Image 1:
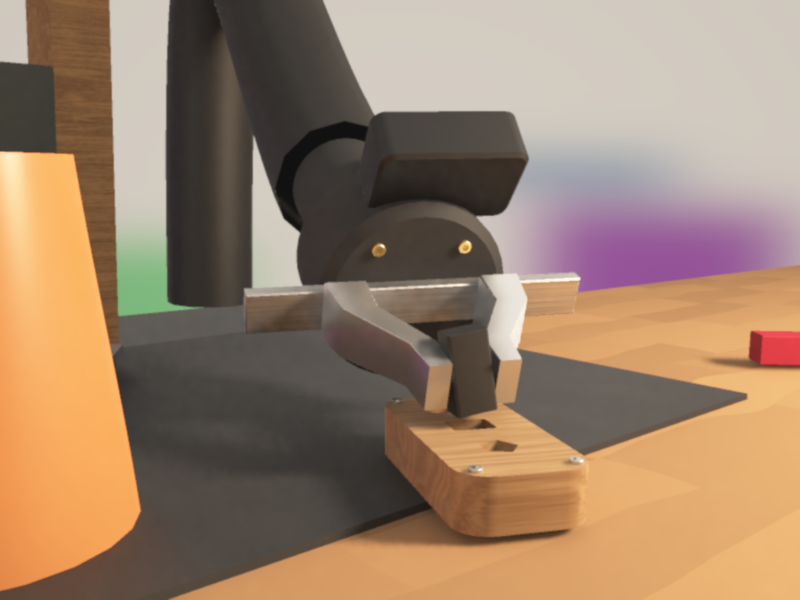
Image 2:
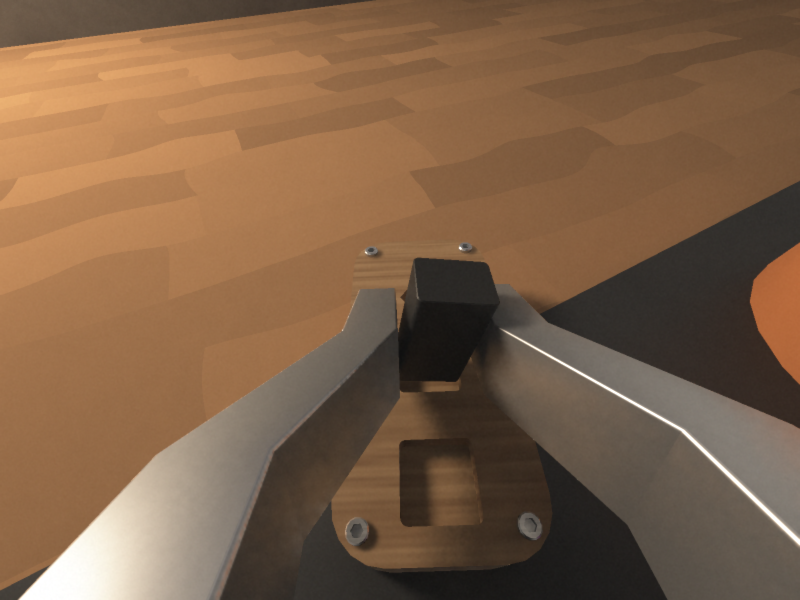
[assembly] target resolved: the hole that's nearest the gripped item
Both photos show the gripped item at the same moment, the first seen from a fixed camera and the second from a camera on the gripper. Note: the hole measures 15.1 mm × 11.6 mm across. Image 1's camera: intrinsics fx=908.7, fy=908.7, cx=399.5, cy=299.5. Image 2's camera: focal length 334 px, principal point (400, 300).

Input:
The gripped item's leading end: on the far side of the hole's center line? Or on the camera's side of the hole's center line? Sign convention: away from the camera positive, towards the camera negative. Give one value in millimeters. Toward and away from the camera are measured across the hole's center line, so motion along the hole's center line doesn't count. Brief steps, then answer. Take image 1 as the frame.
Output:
Image 1: tip at (472, 410), hole at (470, 424)
Image 2: tip at (426, 360), hole at (428, 370)
Let g be the gap along the axis, d the offset away from image 1's camera, and s the offset to the right in image 1
s ≈ 0.6 mm
In image 1 it looks 4.9 mm out along the axis: 0.96 g + 0.27 d = 4.9
In image 2 it looks 2.1 mm out along the axis: 0.49 g - 0.85 d + 0.21 s = 2.1
Solving: g = 5.0 mm, d = 0.5 mm
So: +0.5
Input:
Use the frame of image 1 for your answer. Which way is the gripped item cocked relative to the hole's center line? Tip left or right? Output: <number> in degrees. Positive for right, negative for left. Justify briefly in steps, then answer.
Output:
Tip at (472, 410)
20 mm back along its center line: (465, 352)
If it were straight, that would be at (474, 351)
The difference has a component of 9.1 px left
At about 3.03 px/mm, that's 9.1 / 3.03 = 3.0 mm
Its tail end leans asin(3.0 / 20) = 9° that way, so its tip points right
So: +9
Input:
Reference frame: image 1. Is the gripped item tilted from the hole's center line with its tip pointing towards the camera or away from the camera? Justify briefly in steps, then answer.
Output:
If it were straight, the gripped item would be seen about 75° from end-on
It's seen about 72° from end-on
Its tail end leans 75 - 72 = 3° towards the camera, so its tip points away from the camera
So: away
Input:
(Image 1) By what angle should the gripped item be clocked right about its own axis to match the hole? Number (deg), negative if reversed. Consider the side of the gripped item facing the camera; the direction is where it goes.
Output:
-1
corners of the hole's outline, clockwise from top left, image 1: (443, 421), (484, 418), (497, 427), (454, 431)
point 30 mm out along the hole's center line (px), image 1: (472, 336)
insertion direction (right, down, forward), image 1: [-0.02, 0.99, 0.14]
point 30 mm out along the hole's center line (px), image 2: (433, 288)
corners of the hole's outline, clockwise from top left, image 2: (398, 351), (456, 349), (462, 390), (399, 392)
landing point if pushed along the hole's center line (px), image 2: (425, 371)
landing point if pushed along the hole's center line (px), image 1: (472, 424)
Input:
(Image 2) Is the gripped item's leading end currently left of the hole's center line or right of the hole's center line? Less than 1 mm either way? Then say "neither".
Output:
neither
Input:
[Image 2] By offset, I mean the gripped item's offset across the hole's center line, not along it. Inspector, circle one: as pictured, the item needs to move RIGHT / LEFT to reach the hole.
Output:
Right
